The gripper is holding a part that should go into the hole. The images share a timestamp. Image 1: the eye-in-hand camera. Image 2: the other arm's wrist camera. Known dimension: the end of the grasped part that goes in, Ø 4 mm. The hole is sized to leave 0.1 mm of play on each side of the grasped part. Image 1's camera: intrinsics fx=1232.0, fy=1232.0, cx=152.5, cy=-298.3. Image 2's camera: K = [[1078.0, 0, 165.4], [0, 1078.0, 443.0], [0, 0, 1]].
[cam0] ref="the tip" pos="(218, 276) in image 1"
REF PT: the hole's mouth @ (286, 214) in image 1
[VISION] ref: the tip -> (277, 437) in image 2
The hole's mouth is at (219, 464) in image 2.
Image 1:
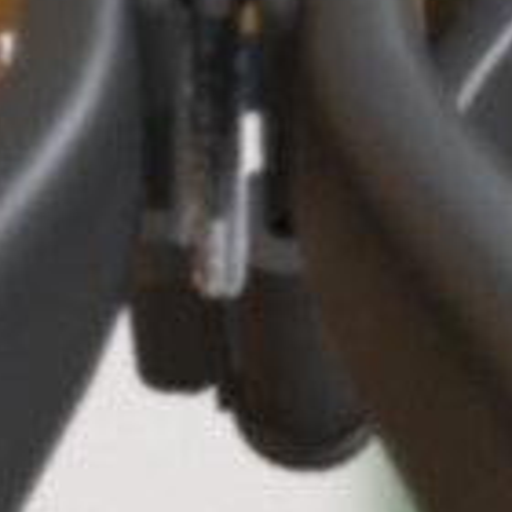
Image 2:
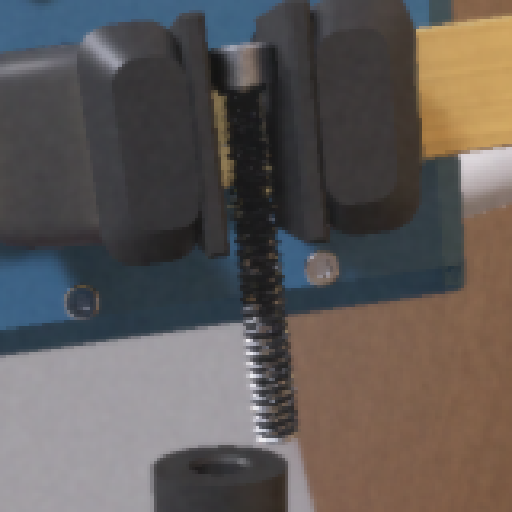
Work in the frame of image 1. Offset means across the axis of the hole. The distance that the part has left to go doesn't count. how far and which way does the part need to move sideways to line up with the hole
6.1 mm right
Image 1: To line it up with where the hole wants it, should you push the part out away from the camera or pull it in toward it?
Push out
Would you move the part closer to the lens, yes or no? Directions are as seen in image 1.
No
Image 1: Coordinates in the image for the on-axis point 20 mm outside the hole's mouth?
(268, 28)
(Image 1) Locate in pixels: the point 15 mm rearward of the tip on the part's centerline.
(216, 135)
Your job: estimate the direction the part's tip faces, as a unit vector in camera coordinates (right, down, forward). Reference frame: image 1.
[0.03, 0.89, 0.45]
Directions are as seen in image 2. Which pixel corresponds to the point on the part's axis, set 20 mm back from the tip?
(252, 202)
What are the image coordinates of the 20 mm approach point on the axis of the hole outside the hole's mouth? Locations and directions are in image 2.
(211, 212)
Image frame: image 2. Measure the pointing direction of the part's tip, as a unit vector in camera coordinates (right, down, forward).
[0.13, 0.95, 0.29]
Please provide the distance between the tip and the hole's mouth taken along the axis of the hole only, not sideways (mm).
0.3
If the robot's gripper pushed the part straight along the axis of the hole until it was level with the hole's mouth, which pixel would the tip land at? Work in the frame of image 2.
(277, 441)
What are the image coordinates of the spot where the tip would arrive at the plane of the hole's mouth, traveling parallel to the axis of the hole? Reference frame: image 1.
(218, 279)
